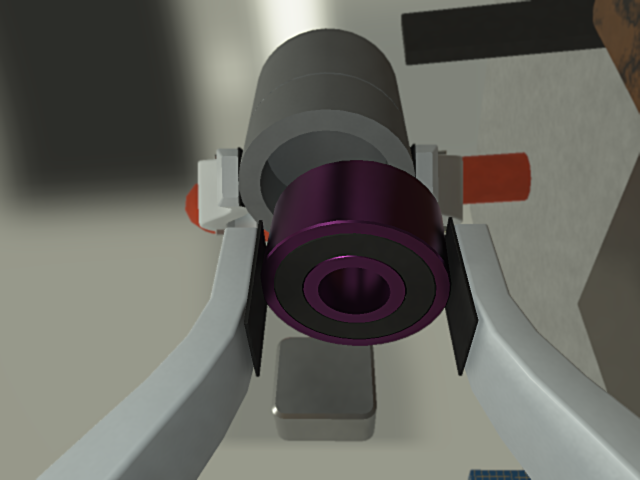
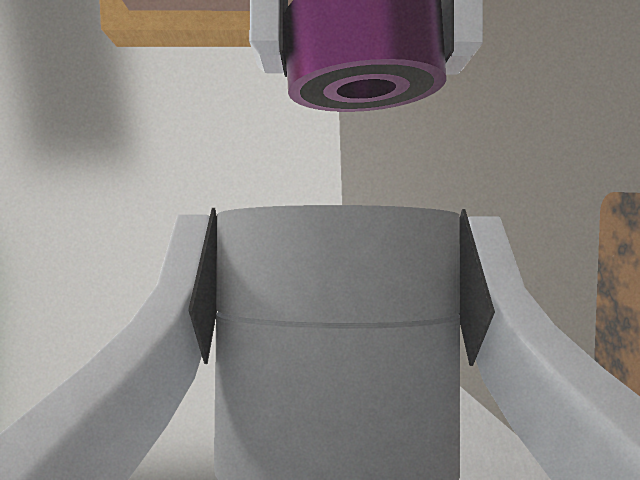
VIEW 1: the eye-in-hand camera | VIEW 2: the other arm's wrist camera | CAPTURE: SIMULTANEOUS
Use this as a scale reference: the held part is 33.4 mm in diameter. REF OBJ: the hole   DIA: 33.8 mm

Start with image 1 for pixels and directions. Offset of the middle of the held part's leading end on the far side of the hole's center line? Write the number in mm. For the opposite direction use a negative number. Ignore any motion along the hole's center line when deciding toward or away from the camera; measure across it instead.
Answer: -12
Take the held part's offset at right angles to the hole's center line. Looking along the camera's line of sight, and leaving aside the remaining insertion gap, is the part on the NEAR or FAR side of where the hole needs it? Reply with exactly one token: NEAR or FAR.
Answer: NEAR
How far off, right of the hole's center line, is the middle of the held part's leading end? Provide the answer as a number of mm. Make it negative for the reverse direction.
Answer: +6
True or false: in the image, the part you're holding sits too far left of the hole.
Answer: False
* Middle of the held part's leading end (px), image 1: [356, 229]
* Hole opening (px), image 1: [326, 188]
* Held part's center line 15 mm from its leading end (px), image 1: [354, 287]
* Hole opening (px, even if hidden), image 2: [337, 216]
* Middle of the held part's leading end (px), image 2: [366, 89]
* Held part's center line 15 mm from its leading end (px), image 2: [361, 20]
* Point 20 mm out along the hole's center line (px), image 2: [338, 111]
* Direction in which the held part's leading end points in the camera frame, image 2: [0.06, 1.00, -0.03]
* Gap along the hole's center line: 28 mm
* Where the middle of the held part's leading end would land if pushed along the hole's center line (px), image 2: [365, 221]
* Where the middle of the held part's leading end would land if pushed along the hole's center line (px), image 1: [352, 148]
